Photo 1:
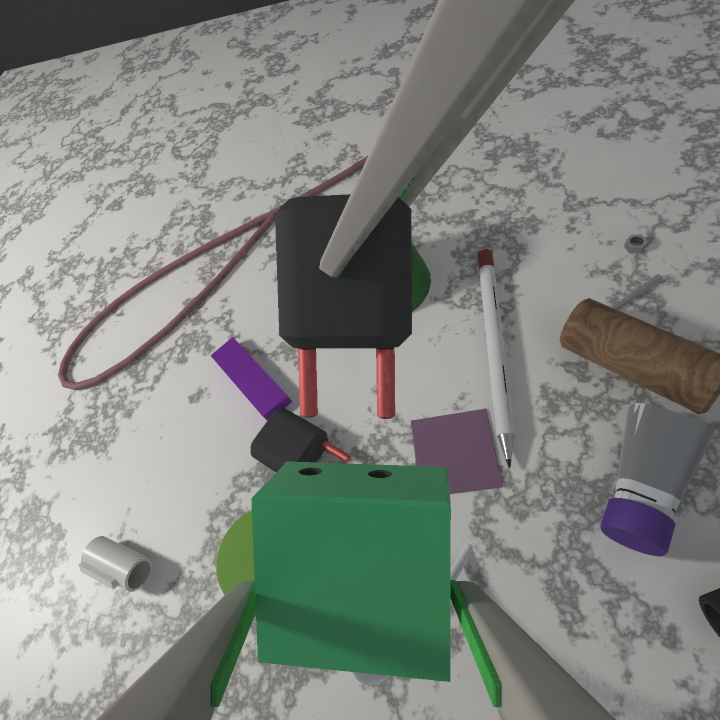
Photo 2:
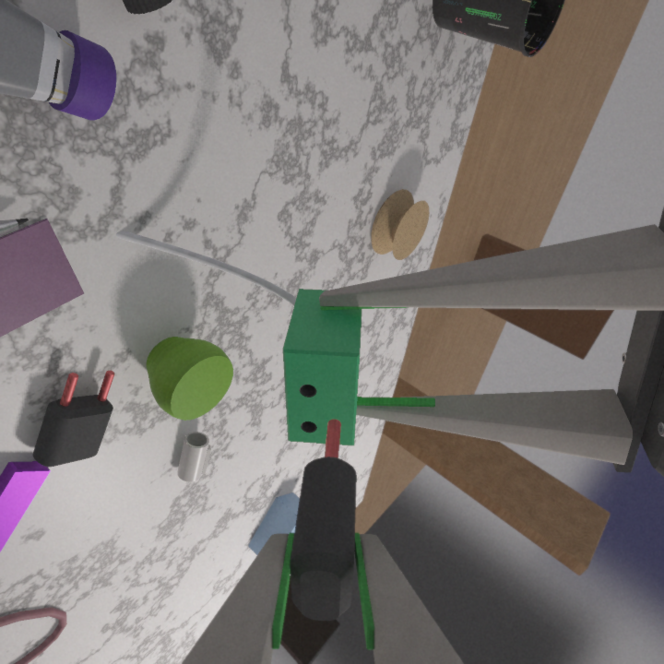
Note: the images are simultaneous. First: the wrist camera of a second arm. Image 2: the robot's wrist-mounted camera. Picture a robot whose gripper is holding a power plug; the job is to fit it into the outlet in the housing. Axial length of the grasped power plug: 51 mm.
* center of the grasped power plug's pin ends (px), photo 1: (347, 416)
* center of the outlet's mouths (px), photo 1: (344, 472)
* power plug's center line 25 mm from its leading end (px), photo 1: (345, 313)
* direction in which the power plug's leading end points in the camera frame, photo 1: [0.02, 0.99, 0.11]
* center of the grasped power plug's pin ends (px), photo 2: (334, 442)
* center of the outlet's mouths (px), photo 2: (308, 409)
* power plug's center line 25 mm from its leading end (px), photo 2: (328, 506)
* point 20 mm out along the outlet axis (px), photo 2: (301, 450)
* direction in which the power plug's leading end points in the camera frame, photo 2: [0.08, -0.57, 0.82]
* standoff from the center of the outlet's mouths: 17.8 mm
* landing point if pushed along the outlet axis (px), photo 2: (337, 405)
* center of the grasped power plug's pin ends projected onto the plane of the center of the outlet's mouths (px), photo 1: (348, 487)

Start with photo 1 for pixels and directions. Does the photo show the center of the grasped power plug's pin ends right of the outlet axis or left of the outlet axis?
right

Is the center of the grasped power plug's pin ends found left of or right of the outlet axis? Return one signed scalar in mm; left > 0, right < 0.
-0.9

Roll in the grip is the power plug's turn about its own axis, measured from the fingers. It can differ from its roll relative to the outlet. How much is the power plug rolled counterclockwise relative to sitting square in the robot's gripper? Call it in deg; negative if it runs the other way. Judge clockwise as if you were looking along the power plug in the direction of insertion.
0

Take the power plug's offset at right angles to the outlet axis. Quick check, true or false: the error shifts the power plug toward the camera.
True

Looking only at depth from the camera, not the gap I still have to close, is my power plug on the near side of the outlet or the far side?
It's on the near side.
